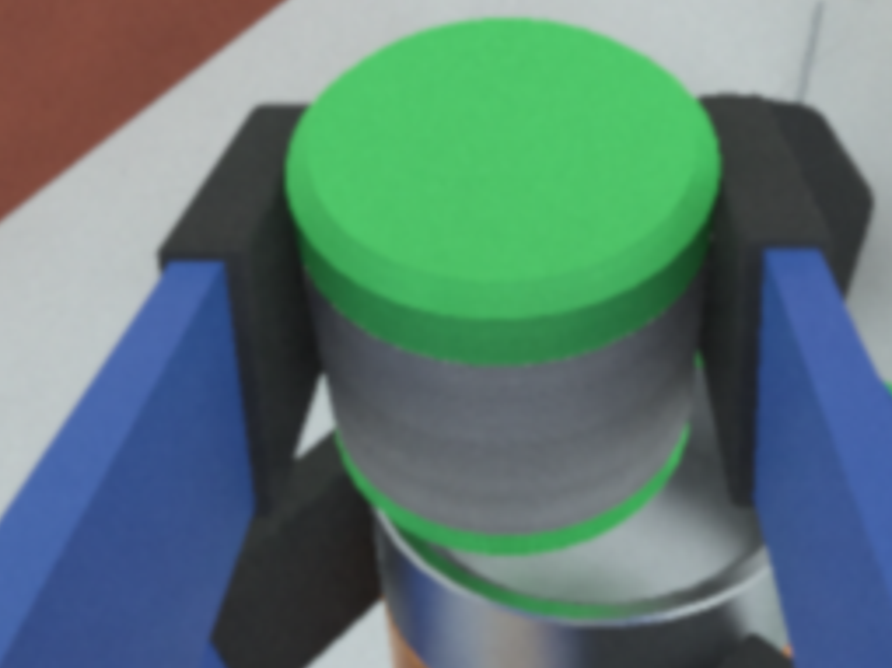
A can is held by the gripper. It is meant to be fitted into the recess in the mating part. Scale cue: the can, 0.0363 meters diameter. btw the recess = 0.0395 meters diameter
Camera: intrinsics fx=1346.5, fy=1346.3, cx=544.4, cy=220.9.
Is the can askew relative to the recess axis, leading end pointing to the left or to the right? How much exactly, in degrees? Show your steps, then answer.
Leading end at (512, 410)
30 mm back along its center line: (505, 207)
If it were straight, that would be at (503, 160)
The difference has a component of 3.1 px to the right
At about 11.14 px/mm, that's 3.1 / 11.14 = 0.3 mm
Its tail end leans asin(0.3 / 30) = 1° that way, so its leading end points to the left
Answer: left, 1°

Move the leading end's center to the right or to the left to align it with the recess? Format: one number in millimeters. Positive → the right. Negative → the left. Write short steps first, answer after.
Leading end at (512, 410), recess at (594, 444)
Gap along the axis ≈ 5.0 mm
Pushed straight in, it lands at (514, 446)
Its miss has a component of 80.2 px to the left
Scale that way ≈ 9.45 px/mm
Offset = 80.2 / 9.45 = 8.5 mm
Answer: 8.5

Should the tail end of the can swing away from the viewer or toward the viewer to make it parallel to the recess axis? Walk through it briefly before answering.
If it were straight, the can would be seen about 49° from end-on
It's seen about 36° from end-on
Its tail end leans 49 - 36 = 13° toward the viewer, so its leading end points away from the viewer
Answer: away
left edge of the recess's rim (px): (408, 447)
